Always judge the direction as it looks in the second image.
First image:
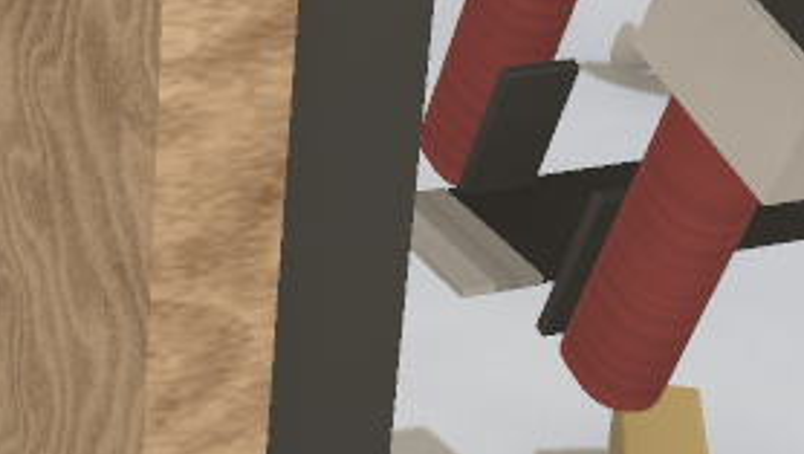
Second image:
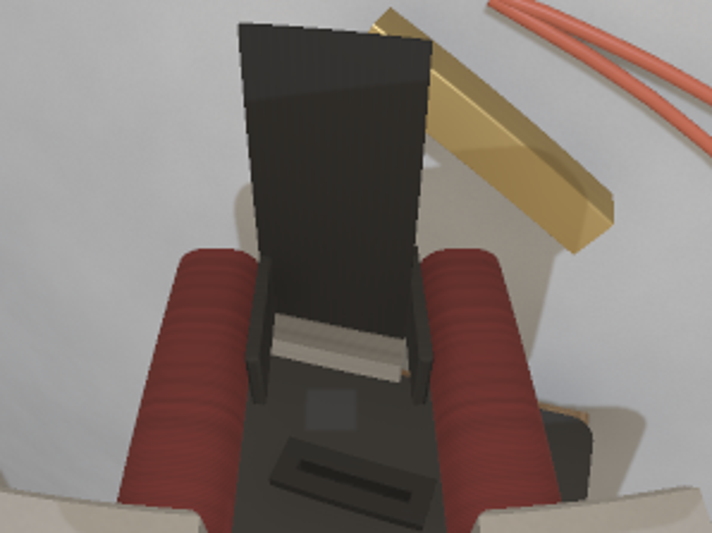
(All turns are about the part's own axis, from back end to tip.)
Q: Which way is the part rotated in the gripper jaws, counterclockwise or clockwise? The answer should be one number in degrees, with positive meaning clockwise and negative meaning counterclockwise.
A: 16

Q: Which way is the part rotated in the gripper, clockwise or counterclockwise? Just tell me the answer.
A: clockwise
